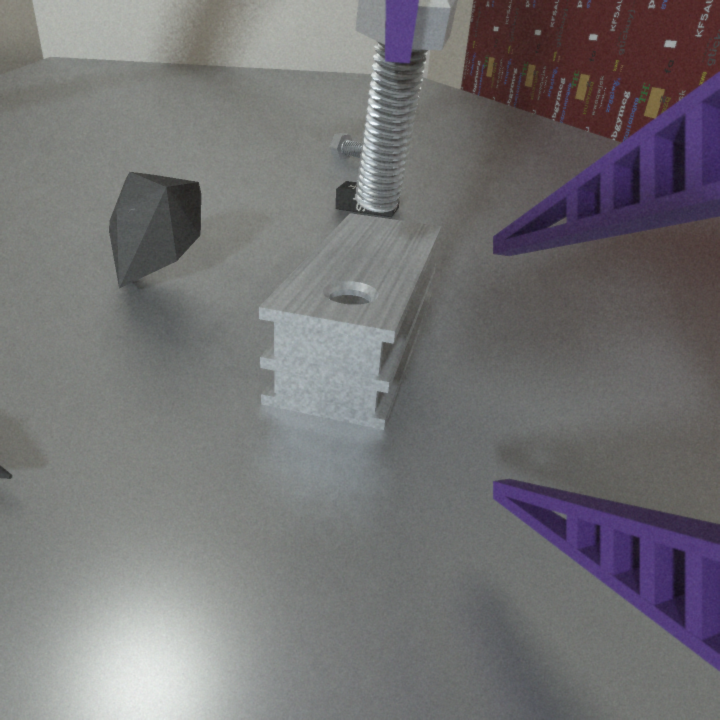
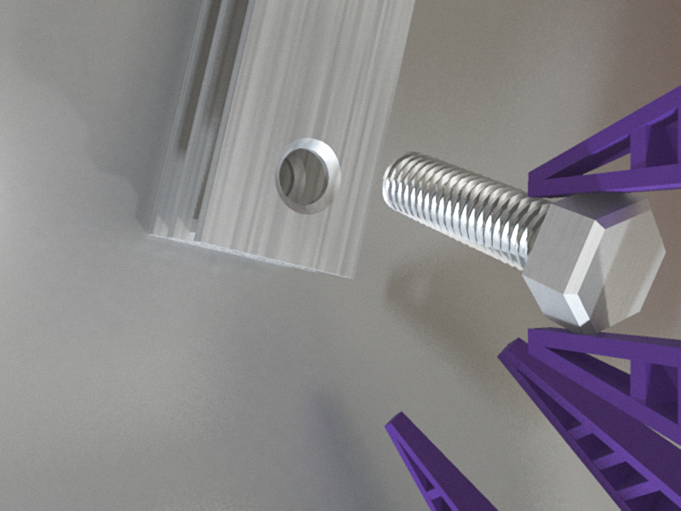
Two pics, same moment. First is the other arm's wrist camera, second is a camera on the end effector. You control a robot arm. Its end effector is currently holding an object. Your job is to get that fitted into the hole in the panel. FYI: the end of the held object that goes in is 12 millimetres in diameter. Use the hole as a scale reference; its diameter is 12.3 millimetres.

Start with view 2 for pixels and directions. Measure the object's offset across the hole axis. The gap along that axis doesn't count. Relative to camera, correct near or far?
Near

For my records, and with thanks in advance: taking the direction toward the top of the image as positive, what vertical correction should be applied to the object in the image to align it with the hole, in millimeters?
+1.1 mm

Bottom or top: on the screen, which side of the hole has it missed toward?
bottom

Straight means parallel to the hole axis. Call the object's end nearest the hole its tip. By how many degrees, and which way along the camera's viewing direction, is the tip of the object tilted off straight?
3° toward the camera

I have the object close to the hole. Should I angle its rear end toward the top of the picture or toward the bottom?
Top

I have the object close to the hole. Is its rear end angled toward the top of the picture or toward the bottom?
Bottom
